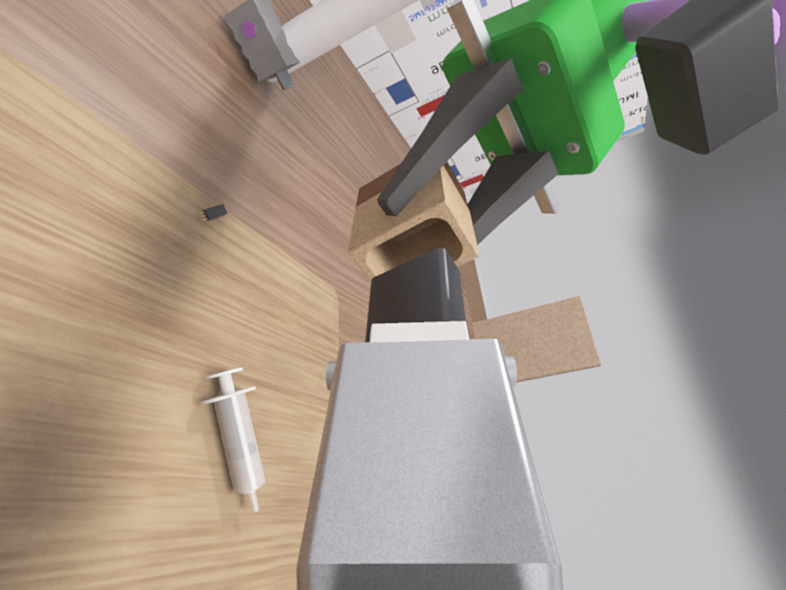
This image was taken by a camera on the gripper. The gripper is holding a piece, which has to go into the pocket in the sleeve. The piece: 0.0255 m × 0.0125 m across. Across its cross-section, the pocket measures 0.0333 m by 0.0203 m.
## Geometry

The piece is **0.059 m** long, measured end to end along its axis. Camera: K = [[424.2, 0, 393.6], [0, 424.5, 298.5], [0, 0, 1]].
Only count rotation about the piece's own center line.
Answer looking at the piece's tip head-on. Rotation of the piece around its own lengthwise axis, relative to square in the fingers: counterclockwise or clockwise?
Clockwise
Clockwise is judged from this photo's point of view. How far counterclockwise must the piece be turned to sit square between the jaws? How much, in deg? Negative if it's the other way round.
-27.4
